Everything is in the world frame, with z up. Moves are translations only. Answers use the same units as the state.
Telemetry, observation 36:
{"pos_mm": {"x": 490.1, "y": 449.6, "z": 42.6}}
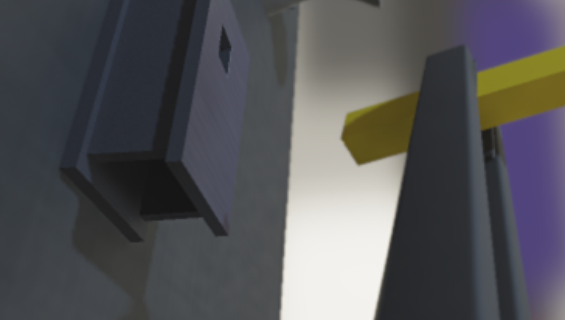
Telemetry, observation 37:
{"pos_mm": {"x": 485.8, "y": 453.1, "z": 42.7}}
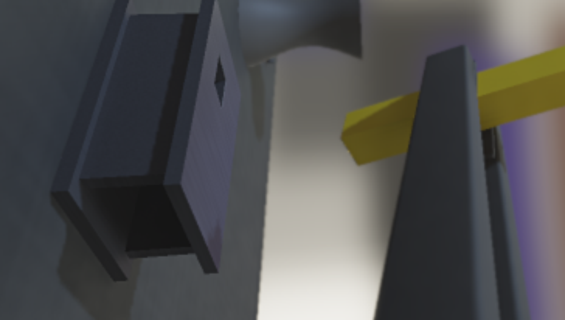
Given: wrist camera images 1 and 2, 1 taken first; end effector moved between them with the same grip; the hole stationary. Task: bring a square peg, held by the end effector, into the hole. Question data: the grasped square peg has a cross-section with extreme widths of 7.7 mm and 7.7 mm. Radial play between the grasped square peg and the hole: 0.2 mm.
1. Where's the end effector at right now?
{"x": 485.8, "y": 453.1, "z": 42.7}
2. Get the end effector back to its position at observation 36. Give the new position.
{"x": 490.1, "y": 449.6, "z": 42.6}
